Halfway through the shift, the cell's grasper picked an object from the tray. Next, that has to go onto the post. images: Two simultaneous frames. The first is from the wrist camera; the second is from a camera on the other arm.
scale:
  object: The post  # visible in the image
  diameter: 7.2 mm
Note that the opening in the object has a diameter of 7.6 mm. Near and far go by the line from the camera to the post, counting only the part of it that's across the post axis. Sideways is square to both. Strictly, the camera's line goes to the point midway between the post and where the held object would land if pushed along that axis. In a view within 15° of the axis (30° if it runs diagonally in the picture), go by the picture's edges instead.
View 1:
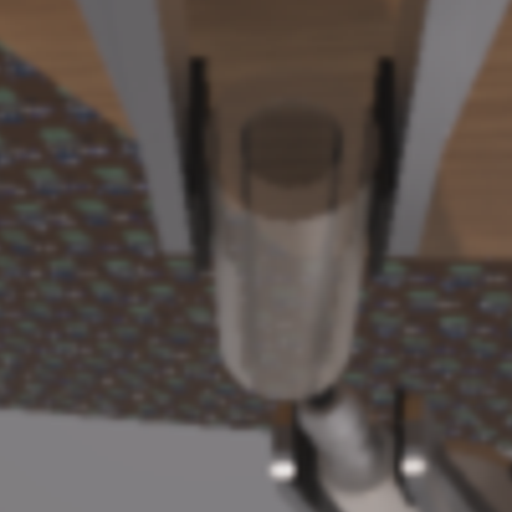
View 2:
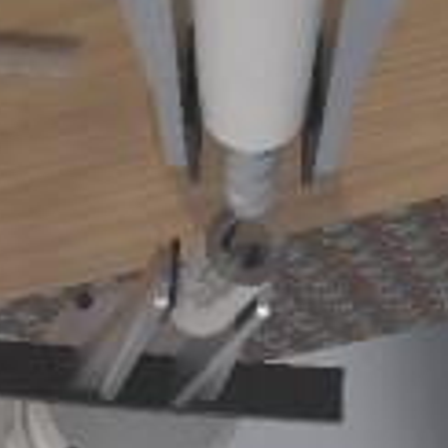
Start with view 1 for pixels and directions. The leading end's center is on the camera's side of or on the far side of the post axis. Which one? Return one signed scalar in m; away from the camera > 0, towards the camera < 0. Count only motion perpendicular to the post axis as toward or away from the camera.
0.000

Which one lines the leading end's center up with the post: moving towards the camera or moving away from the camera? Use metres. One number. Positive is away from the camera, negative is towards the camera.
0.000

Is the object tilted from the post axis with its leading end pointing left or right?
left
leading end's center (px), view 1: (285, 338)
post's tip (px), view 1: (319, 393)
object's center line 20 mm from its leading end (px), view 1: (288, 259)
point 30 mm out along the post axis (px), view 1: (266, 306)
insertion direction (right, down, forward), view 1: [0.23, 0.35, 0.91]
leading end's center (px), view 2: (247, 244)
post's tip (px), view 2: (249, 197)
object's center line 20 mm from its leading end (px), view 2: (222, 274)
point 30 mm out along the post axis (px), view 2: (246, 262)
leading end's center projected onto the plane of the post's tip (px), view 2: (249, 197)
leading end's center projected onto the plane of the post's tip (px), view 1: (319, 393)

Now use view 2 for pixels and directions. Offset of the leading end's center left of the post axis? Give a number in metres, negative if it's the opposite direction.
0.000
